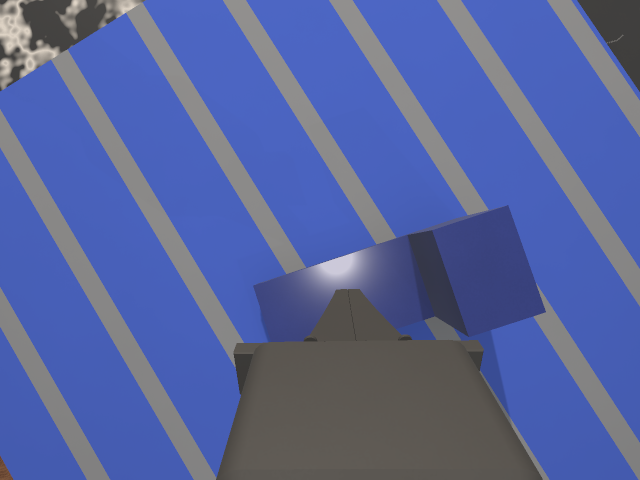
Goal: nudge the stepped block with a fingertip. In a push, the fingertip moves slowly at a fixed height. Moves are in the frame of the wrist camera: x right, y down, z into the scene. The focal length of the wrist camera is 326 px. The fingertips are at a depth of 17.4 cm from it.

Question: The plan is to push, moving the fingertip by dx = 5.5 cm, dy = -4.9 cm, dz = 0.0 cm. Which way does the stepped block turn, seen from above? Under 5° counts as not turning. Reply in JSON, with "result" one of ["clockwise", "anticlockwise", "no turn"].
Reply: {"result": "clockwise"}

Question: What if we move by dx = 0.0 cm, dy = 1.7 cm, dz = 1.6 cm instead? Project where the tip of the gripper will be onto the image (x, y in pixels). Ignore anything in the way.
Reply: (345, 320)

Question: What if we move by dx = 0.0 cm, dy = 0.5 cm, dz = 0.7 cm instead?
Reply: (346, 302)
